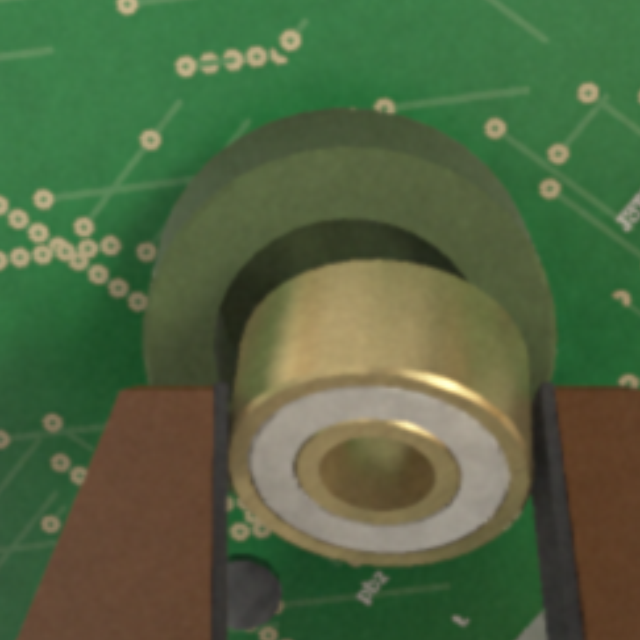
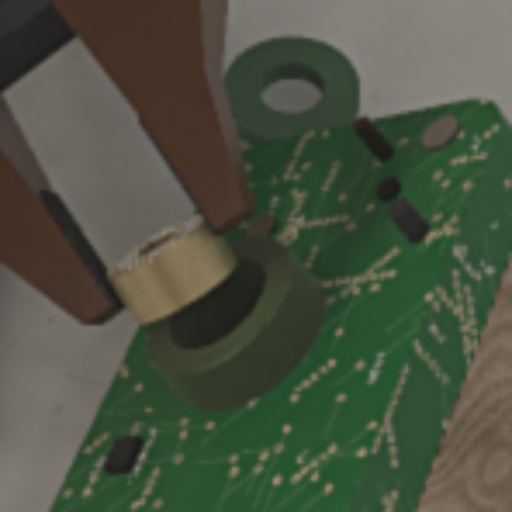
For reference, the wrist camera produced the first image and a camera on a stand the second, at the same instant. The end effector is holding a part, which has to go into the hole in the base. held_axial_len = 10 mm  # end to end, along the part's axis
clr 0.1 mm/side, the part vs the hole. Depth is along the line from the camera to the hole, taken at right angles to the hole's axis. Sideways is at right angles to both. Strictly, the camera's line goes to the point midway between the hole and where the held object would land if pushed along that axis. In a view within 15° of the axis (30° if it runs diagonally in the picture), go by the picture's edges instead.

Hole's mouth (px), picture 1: (349, 345)
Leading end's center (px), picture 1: (383, 363)
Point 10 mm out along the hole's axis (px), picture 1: (354, 407)
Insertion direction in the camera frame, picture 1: [0.03, -0.24, 0.97]
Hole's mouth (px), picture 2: (217, 303)
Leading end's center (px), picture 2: (186, 291)
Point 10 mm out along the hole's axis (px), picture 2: (183, 266)
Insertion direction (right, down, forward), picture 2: [0.52, 0.64, 0.56]
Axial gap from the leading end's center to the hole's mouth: 6.6 mm
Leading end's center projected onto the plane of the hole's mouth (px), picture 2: (208, 315)
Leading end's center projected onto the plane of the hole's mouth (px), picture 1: (377, 324)
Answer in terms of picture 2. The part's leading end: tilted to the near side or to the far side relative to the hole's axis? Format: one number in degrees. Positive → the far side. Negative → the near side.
-20
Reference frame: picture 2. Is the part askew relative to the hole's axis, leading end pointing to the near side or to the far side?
Near side
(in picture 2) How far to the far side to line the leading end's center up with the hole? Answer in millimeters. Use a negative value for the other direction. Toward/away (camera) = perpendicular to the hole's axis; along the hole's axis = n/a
1.1
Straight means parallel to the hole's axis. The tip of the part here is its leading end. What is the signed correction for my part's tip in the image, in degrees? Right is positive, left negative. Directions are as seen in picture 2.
11°
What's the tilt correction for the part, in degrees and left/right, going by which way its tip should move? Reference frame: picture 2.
11° right
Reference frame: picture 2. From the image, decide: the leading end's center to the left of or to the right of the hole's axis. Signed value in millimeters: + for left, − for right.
2.5
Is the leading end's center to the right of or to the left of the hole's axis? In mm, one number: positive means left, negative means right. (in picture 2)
2.5
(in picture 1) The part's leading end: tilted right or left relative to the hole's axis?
Right
